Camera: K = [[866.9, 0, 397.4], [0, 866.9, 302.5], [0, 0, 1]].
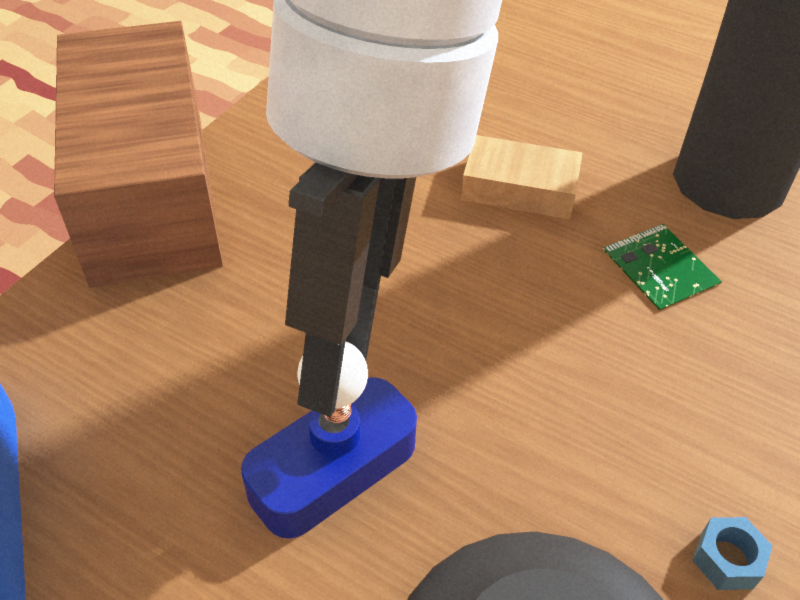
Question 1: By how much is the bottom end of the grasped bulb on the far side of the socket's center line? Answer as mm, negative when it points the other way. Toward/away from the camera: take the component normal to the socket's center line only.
-3.1
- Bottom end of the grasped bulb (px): (337, 411)
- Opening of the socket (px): (334, 419)
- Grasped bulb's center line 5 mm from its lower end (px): (336, 404)
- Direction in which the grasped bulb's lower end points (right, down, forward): [0.01, 0.62, 0.78]
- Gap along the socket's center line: 11.0 mm
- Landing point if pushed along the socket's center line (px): (338, 425)
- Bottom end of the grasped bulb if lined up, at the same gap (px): (333, 405)
